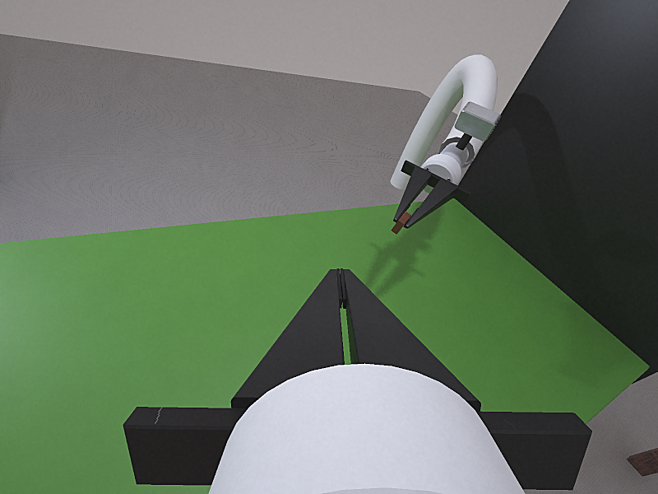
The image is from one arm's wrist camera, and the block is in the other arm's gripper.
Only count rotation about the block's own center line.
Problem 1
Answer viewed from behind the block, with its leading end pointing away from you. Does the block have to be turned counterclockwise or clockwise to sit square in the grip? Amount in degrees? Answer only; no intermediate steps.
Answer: clockwise, 9 deg
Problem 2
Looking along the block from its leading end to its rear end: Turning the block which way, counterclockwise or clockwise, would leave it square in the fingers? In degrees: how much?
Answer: counterclockwise, 9 deg
